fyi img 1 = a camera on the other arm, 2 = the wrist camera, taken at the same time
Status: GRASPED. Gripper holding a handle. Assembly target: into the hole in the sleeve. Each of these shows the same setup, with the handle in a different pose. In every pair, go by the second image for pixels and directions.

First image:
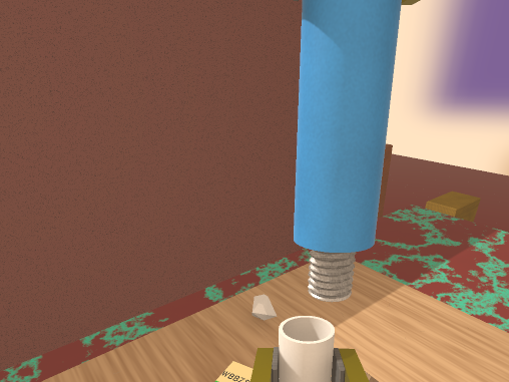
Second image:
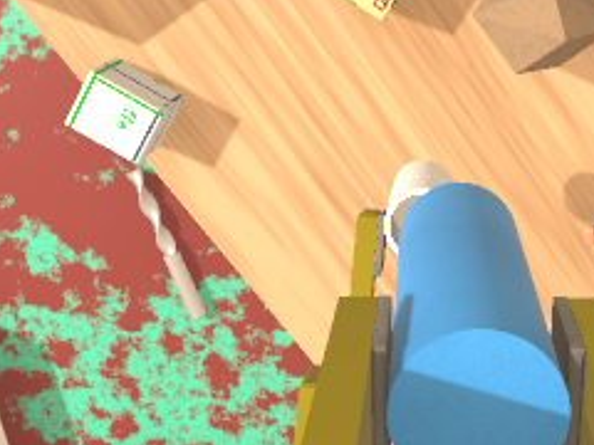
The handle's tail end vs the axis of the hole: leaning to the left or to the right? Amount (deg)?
0 deg
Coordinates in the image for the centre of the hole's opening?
(422, 226)
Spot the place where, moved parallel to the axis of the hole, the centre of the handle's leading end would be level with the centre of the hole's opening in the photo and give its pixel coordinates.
(454, 208)

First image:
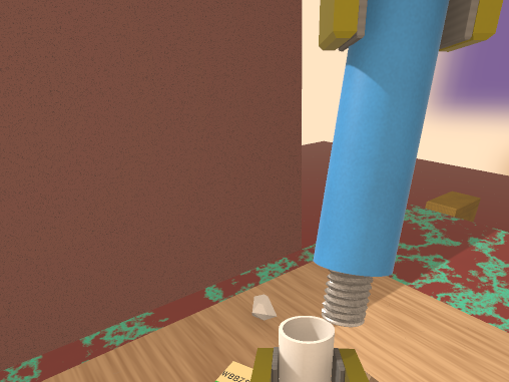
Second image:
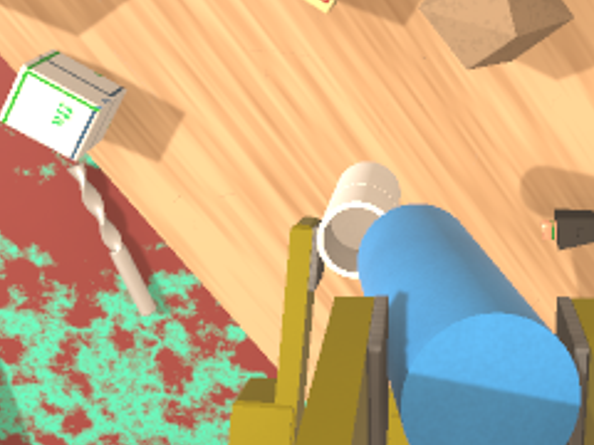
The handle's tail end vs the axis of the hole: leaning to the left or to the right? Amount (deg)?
Right, 6 deg
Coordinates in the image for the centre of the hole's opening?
(356, 240)
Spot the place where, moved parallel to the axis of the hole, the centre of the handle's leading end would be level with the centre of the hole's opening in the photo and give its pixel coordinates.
(407, 240)

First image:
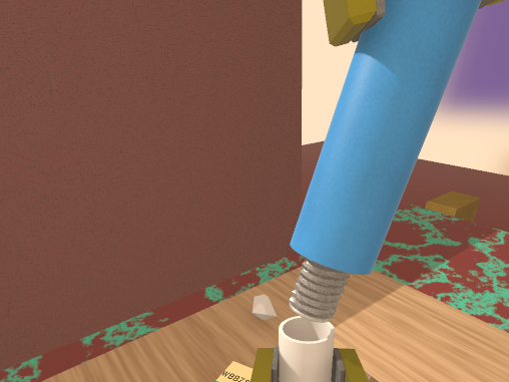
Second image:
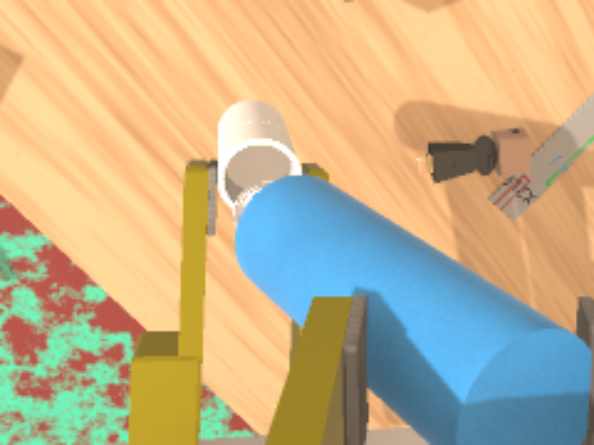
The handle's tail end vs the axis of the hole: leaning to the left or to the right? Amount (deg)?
Right, 17 deg
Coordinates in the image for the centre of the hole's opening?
(260, 178)
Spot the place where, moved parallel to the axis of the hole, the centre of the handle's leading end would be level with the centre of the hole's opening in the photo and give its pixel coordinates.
(262, 199)

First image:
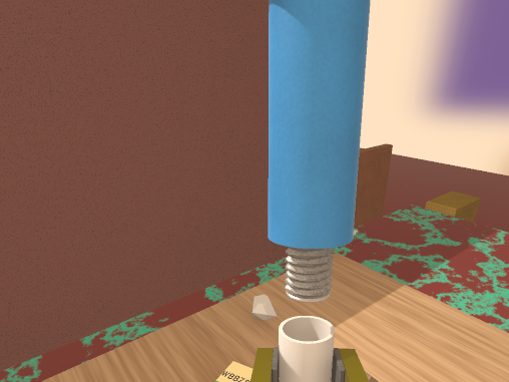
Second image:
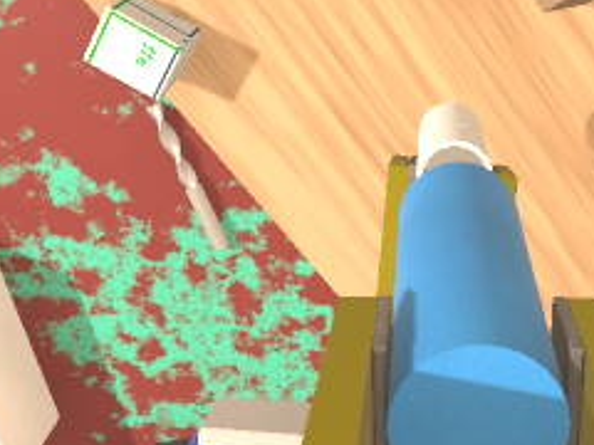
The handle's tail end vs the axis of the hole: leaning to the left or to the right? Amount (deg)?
0 deg
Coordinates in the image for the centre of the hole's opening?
(454, 177)
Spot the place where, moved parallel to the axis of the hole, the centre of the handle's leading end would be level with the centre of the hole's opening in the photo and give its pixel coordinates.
(454, 177)
